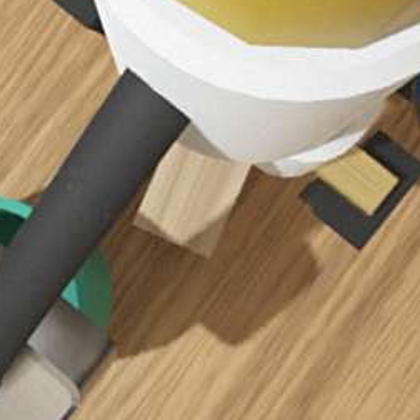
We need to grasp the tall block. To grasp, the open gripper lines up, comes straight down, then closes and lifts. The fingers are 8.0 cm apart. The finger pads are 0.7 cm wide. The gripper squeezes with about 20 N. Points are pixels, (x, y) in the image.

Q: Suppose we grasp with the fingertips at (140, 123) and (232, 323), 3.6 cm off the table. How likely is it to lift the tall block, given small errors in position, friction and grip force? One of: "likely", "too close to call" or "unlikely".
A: too close to call
